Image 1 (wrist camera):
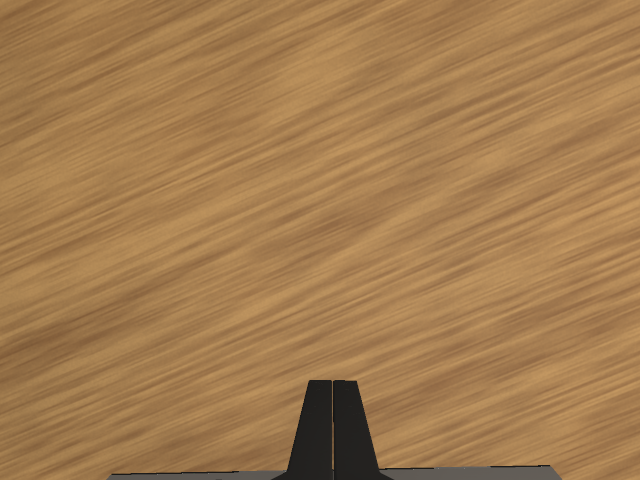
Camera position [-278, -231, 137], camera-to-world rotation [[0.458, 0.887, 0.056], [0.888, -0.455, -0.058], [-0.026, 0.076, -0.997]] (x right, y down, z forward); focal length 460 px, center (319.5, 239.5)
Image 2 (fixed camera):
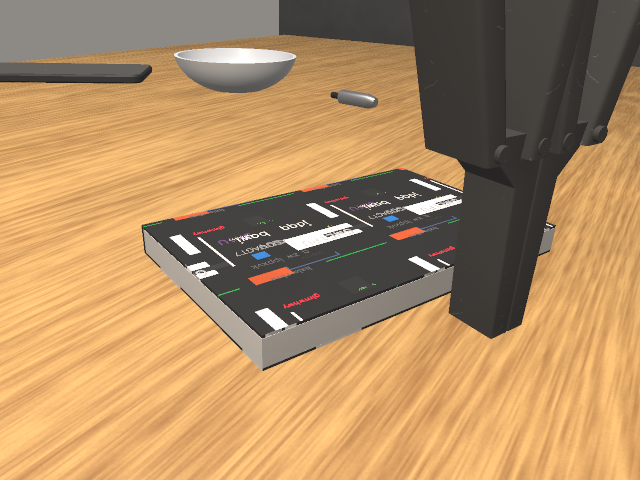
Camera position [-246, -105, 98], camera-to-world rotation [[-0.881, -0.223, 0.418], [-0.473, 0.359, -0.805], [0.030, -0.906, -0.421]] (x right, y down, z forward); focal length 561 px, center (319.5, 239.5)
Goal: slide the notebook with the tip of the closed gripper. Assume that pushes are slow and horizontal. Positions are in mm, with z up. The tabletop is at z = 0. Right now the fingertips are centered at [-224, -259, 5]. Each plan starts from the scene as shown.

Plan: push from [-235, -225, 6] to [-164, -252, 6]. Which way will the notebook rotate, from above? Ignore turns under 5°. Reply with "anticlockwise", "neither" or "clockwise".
clockwise

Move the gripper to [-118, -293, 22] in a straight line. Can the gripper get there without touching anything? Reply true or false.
false

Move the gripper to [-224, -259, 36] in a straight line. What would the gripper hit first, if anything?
Nothing

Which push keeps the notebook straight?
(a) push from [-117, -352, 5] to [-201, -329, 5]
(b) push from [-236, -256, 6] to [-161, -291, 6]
(b)

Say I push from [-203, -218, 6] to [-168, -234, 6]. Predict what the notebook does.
It slides, and turns clockwise by about 15° (seen from above).

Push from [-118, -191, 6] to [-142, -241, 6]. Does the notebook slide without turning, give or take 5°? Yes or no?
Yes

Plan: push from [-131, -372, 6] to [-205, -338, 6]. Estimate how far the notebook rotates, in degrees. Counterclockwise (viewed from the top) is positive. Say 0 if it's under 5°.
-35

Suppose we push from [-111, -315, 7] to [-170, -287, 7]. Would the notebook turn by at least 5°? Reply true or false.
false

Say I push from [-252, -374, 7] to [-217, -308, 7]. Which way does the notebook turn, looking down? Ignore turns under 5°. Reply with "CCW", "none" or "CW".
CW

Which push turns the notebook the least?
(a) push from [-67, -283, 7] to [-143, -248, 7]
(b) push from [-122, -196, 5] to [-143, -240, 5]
(b)

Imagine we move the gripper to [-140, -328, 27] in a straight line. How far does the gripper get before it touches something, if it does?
About 15 mm

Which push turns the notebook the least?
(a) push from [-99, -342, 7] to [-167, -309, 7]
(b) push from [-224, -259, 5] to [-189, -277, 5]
(b)

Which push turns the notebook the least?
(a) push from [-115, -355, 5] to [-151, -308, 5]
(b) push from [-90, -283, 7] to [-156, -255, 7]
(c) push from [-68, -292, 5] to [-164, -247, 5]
(a)

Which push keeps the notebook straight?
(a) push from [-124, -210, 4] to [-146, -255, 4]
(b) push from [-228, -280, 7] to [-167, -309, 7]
(a)
